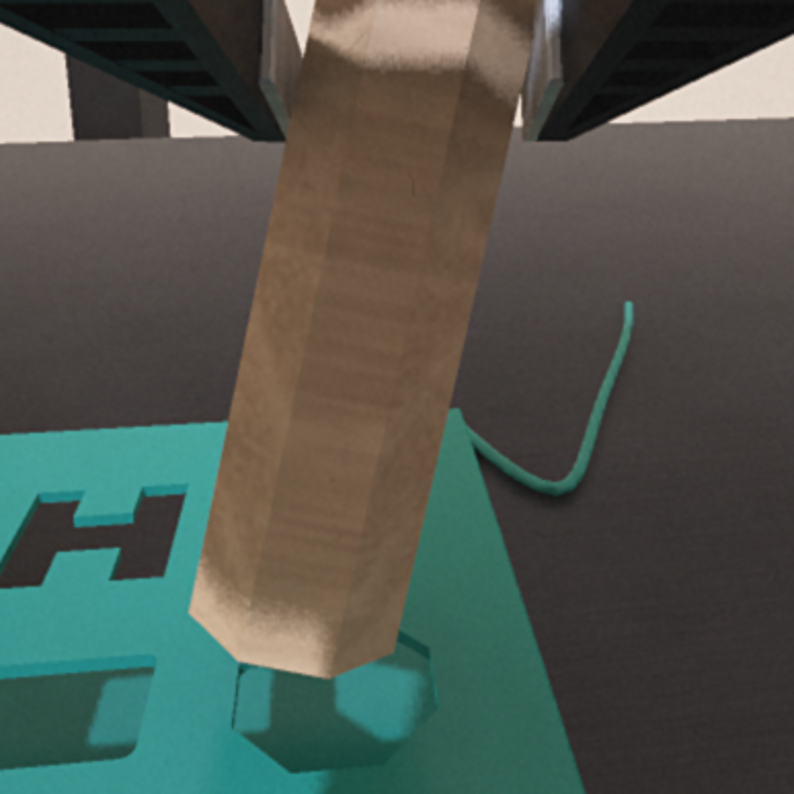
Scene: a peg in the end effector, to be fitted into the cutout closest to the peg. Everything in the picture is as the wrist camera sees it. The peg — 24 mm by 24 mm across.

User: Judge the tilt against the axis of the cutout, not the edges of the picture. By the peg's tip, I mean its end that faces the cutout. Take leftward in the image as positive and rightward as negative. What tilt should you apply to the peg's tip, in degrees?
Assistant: -14°
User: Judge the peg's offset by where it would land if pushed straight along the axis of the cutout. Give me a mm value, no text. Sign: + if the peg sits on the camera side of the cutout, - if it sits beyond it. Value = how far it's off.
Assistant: -2
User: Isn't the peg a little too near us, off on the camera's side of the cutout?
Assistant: No
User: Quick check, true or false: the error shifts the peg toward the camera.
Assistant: False
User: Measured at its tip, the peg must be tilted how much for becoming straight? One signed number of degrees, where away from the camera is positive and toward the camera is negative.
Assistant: +7°
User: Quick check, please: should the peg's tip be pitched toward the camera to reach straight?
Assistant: No
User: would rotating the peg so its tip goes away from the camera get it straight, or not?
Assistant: yes
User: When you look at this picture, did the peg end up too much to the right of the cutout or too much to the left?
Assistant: left
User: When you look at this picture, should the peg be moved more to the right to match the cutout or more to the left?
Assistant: right
